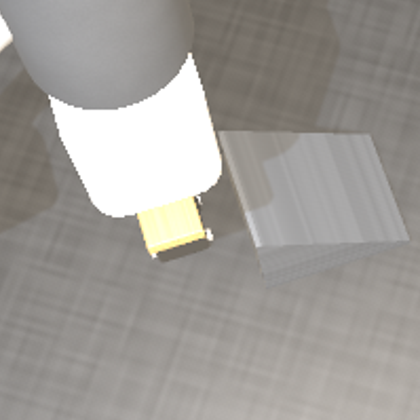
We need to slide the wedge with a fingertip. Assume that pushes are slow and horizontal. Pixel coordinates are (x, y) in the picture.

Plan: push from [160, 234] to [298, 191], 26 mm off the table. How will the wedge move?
It slides along with almost no turn.
